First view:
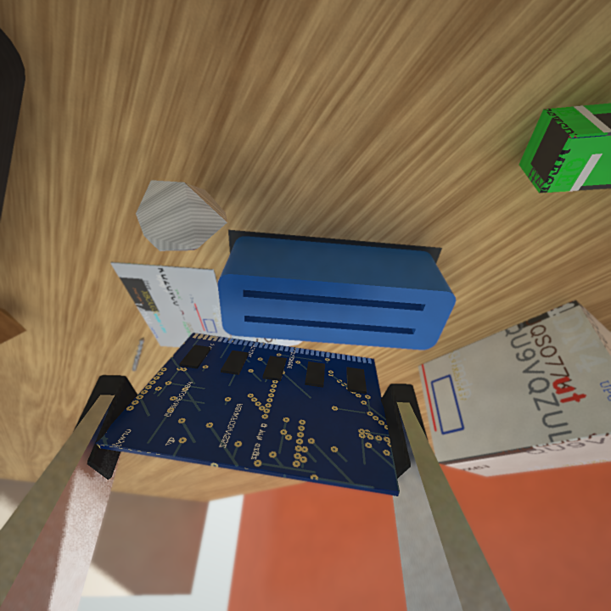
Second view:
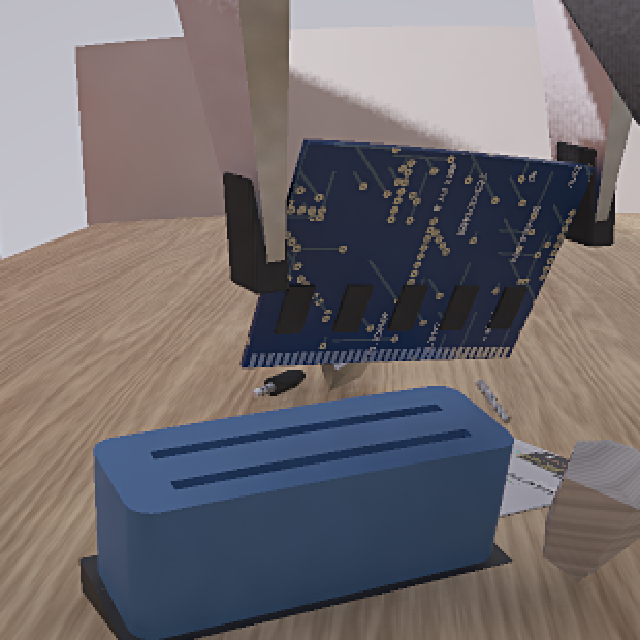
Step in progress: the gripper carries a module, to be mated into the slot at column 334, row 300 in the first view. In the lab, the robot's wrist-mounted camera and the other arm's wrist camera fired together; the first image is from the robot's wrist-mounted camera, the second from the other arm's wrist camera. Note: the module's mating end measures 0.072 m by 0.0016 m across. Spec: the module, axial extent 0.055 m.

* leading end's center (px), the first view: [282, 346]
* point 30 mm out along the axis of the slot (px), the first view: [338, 355]
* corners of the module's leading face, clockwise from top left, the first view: [196, 332], [370, 357], [369, 361], [196, 336]
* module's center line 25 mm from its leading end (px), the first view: [269, 387]
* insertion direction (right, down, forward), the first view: [0.03, -0.61, 0.79]
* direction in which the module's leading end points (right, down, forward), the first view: [0.09, -0.40, 0.91]
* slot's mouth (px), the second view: [330, 456]
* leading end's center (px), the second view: [383, 360]
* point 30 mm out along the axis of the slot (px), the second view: [342, 332]
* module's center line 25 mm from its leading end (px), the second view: [417, 272]
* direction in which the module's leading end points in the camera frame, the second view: [-0.25, 0.65, 0.72]
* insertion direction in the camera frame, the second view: [-0.07, 0.80, 0.60]
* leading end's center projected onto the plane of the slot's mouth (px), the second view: [377, 416]
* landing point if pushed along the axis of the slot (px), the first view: [285, 322]

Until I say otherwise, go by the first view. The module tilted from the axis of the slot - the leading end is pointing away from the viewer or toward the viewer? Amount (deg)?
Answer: 14 degrees away

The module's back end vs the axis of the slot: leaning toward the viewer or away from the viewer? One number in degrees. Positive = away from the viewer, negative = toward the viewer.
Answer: -14

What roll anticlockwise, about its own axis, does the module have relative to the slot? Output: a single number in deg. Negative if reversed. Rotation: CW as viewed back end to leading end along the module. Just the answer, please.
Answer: -1

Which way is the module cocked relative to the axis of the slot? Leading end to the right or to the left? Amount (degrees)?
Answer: 4 degrees right

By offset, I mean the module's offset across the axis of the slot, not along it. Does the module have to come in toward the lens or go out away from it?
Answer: in

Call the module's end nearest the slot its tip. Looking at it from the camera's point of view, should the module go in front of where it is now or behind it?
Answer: front

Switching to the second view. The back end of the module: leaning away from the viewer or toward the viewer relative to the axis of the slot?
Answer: toward
